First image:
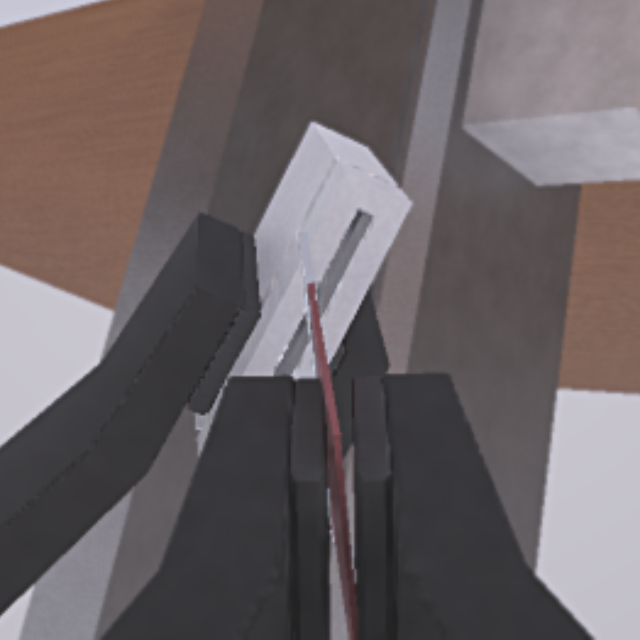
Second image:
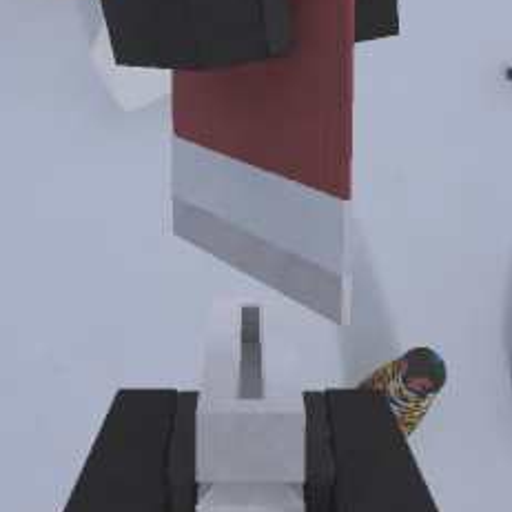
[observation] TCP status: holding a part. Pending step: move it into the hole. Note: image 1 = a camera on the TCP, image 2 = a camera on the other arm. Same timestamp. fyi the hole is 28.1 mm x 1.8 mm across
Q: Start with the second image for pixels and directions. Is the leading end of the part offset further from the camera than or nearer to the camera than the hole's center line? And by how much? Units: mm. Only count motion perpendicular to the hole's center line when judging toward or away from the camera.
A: Further, 0.3 mm

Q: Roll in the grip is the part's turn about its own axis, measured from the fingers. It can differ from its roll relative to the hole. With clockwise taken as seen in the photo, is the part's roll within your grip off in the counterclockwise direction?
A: Yes

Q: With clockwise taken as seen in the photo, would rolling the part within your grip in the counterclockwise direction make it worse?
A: Yes

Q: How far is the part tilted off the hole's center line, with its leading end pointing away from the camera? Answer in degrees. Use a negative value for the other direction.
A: 8

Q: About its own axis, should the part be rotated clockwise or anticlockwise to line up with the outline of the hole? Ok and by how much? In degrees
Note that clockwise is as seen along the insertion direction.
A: Clockwise, 33°

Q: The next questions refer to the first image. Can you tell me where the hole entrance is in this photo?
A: [305, 333]

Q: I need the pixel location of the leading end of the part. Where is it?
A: [315, 356]

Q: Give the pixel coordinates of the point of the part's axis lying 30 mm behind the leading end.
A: [350, 584]

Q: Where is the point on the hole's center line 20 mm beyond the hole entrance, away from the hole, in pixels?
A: [338, 428]

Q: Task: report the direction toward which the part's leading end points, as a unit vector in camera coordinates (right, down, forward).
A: [-0.10, -0.30, 0.95]

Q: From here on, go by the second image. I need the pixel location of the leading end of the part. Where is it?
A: [250, 273]

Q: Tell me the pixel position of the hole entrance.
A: [250, 343]

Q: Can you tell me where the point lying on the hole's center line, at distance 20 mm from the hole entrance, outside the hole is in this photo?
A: [250, 117]

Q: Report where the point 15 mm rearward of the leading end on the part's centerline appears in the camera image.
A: [250, 105]

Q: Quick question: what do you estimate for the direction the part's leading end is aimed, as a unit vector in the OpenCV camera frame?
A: [0.00, 0.98, 0.21]

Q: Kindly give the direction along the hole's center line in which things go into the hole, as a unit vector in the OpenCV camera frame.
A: [0.00, 1.00, 0.07]

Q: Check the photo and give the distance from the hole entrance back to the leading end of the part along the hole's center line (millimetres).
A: 6.2 mm

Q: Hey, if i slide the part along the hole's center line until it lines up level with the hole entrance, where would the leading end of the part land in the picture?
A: [250, 343]

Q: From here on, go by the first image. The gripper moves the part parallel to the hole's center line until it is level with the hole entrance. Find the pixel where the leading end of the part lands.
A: [306, 330]

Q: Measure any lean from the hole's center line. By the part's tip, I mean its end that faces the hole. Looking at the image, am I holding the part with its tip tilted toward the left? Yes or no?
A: No
